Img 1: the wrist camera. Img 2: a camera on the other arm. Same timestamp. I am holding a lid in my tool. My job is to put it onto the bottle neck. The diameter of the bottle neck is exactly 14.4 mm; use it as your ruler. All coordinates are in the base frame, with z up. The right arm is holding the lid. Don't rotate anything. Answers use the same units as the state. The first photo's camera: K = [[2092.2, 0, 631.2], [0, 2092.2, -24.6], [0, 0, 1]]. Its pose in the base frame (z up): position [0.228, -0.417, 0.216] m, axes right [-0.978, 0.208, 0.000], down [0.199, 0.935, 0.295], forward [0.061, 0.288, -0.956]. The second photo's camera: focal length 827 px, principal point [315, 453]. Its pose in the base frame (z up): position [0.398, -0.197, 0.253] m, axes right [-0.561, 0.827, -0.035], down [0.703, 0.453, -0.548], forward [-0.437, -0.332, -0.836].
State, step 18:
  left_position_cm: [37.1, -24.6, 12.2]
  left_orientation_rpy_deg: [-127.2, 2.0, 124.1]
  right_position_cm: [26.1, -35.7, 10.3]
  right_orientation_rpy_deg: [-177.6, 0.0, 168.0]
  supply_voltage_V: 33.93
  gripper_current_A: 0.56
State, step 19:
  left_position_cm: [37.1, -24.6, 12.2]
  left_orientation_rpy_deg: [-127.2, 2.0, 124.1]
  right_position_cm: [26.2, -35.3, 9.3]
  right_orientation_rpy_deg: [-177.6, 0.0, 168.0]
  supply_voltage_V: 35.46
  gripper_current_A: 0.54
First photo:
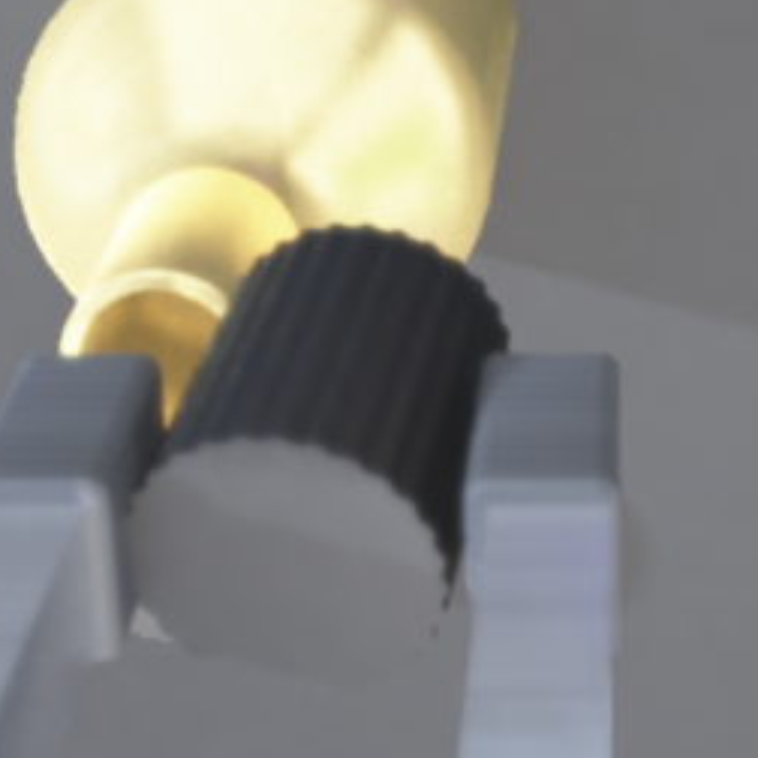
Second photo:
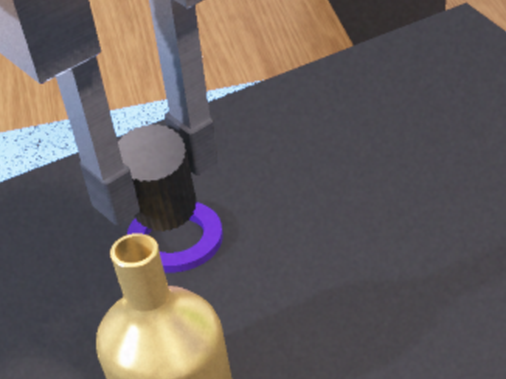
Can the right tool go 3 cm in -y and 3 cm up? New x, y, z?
[26.2, -38.3, 12.3]

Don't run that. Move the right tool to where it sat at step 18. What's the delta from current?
[-0.1, -0.4, 1.0]

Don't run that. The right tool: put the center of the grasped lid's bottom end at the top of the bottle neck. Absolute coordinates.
[27.9, -35.2, 8.8]
